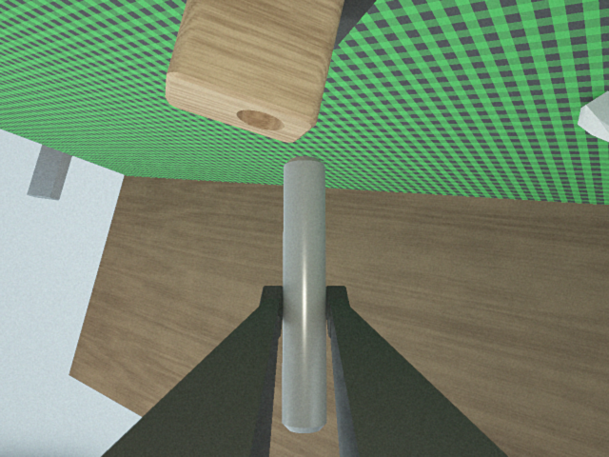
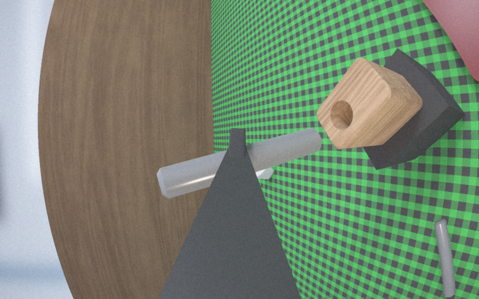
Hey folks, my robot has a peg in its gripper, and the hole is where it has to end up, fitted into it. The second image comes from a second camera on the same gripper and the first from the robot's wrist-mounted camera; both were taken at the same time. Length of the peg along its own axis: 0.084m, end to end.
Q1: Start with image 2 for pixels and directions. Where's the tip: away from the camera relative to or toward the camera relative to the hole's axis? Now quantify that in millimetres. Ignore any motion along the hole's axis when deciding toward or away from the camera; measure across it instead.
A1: away, 11 mm
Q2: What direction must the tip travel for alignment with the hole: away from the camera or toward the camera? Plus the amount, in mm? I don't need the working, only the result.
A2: toward, 11 mm
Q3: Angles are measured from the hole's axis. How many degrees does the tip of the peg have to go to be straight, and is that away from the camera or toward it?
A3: 5°, away from the camera
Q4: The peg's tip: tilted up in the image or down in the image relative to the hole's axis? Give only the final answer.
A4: up
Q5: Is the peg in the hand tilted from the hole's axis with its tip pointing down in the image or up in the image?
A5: up
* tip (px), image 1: (304,160)
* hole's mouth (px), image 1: (260,120)
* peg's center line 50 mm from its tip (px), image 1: (304,313)
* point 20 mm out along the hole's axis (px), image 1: (246,178)
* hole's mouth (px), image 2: (341,115)
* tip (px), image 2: (315,139)
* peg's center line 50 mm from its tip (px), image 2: (232,164)
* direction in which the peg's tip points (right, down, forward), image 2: [0.91, -0.25, 0.33]
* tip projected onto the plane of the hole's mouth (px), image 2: (327,138)
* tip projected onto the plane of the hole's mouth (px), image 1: (310,133)
